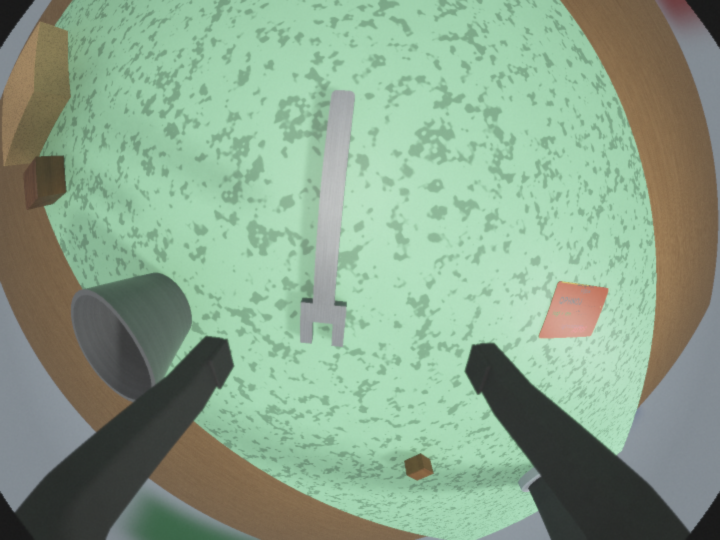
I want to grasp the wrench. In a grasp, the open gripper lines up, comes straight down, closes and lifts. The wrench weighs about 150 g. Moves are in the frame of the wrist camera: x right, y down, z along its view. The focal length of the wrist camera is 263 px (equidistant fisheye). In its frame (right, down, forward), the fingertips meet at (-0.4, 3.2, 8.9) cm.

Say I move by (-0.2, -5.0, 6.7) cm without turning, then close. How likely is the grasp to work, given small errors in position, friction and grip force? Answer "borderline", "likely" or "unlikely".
likely
